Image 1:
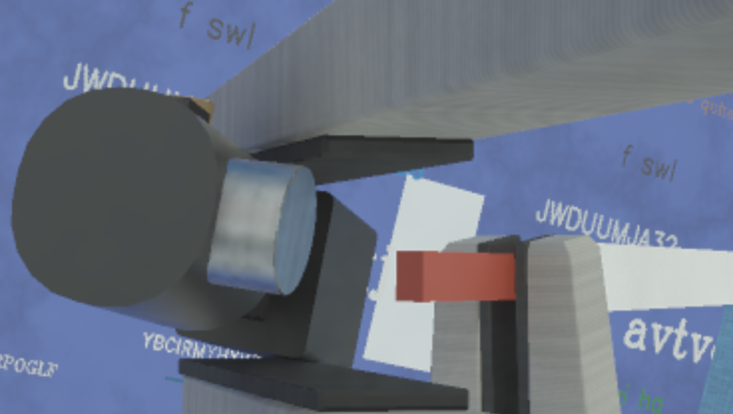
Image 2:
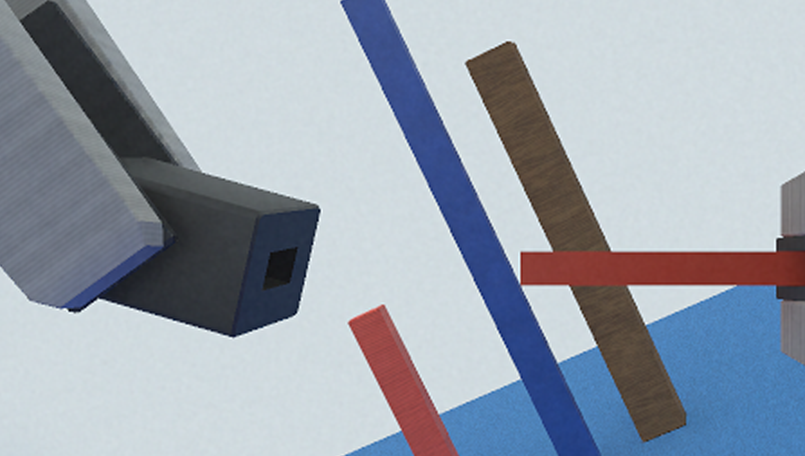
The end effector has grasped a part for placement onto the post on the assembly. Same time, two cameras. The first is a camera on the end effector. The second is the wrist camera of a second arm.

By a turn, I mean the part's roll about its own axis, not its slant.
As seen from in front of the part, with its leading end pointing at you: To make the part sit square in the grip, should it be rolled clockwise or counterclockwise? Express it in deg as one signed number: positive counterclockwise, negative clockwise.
-8
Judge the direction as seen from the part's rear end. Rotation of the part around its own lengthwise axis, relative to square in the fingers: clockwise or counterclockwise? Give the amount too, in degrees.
Clockwise, 8 deg
